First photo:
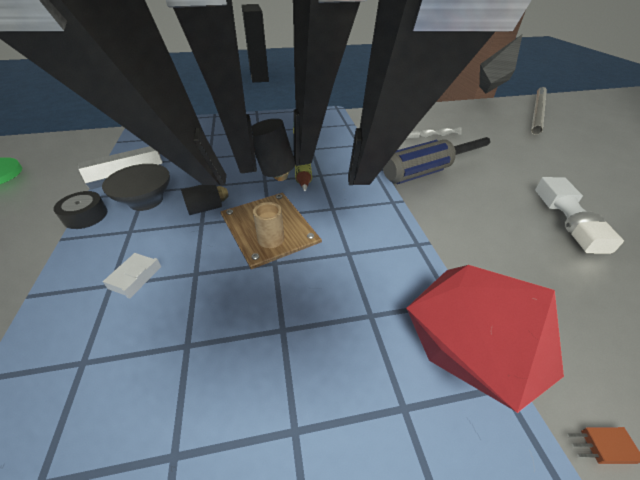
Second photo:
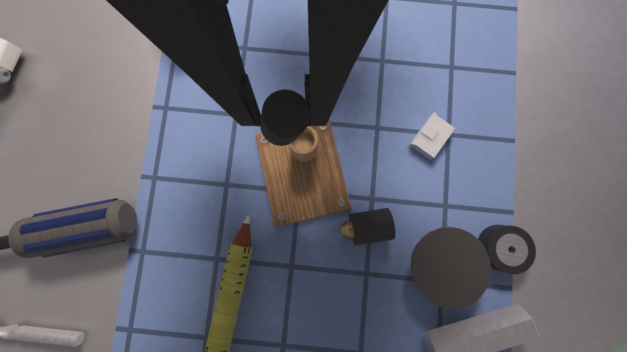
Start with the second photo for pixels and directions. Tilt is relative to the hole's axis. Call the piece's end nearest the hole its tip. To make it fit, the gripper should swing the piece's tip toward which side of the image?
Right
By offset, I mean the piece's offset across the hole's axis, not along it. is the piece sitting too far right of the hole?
no
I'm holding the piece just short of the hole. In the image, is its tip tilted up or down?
Up
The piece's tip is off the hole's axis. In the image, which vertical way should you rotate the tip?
Down
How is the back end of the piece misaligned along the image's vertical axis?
Tilted down
